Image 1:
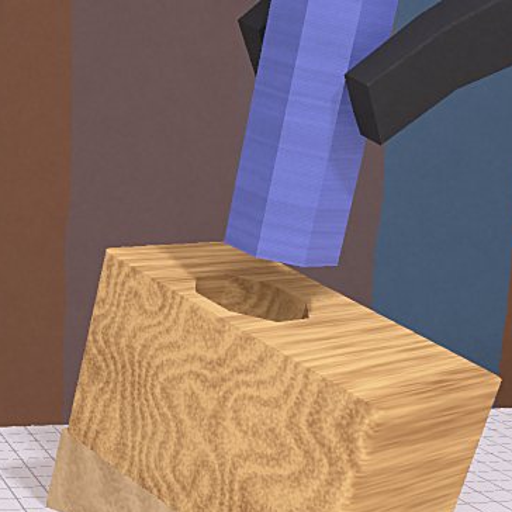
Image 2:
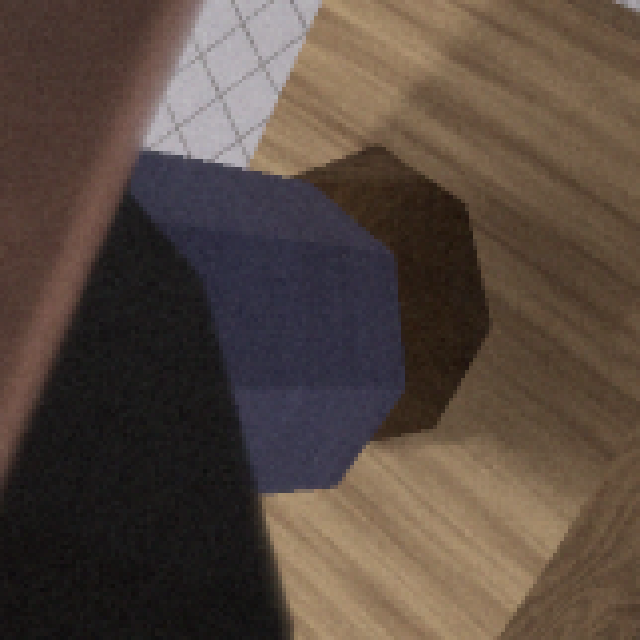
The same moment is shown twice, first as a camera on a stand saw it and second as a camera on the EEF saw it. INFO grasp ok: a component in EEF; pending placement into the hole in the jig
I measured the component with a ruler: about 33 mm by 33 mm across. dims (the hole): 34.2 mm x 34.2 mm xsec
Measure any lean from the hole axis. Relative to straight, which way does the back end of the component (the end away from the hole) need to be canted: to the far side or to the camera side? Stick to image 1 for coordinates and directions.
Camera side
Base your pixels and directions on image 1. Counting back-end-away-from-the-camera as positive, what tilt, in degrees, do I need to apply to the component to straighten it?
-2 degrees
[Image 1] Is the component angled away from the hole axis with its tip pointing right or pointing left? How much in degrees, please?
right, 3°
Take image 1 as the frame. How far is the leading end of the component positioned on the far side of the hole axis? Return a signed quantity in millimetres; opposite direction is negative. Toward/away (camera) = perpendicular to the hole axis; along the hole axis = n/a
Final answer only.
-0.3
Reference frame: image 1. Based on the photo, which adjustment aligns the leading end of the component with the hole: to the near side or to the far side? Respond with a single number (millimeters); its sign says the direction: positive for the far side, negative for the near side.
0.3
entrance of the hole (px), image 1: [251, 297]
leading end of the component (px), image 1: [281, 248]
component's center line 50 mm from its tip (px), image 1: [318, 74]
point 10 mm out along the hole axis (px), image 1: [260, 265]
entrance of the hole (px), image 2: [359, 298]
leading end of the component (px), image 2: [273, 340]
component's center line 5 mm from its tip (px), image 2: [245, 339]
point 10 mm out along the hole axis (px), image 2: [308, 298]
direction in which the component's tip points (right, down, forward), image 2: [0.70, 0.02, 0.72]
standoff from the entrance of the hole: 16.6 mm
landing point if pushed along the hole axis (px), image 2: [361, 336]
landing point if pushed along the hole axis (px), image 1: [266, 301]
